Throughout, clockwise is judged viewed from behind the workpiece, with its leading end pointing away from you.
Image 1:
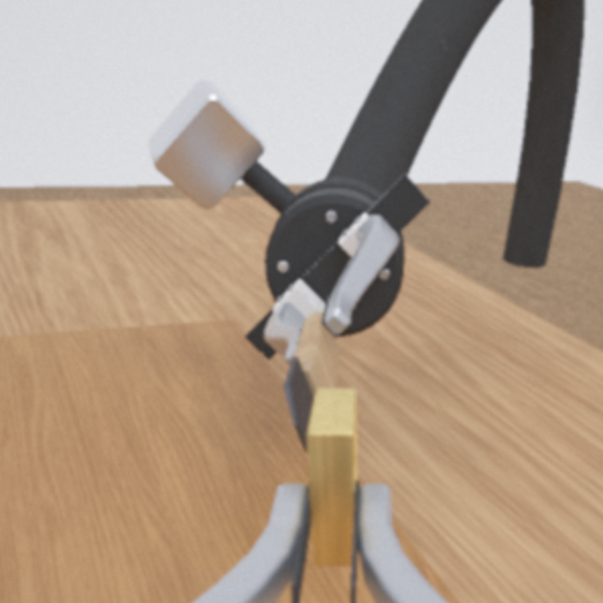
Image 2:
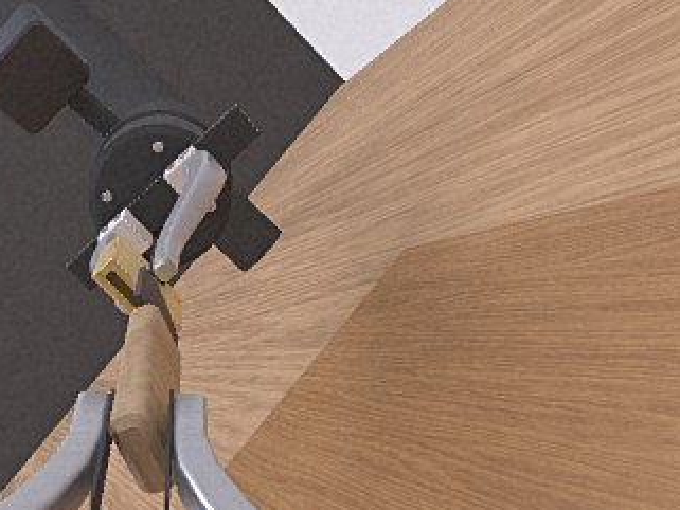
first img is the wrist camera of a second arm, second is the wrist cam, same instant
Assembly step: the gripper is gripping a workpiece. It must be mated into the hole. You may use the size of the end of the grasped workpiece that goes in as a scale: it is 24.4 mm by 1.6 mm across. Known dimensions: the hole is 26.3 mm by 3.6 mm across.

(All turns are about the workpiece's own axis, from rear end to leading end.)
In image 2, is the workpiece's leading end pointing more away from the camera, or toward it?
away
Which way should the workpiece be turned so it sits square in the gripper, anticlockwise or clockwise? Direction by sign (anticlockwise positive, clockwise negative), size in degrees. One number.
-24
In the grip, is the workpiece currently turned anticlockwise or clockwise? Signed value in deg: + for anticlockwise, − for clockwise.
24
